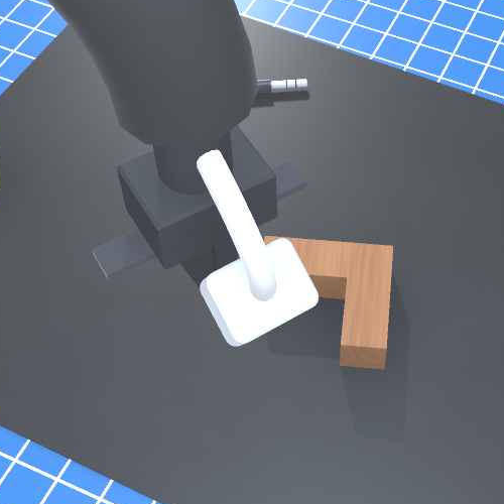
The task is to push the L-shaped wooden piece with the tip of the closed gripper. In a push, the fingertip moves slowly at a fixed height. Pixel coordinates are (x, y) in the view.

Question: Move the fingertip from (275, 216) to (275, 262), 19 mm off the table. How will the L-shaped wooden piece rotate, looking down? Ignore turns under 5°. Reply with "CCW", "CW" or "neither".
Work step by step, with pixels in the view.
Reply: In the view, it goes mostly down.
The center of mass is at (340, 288). Projected to the push's height, it's at (341, 284).
The push's line passes left of the center of mass.
Pushing down, left of the center of mass, turns it counterclockwise.
Answer: CCW
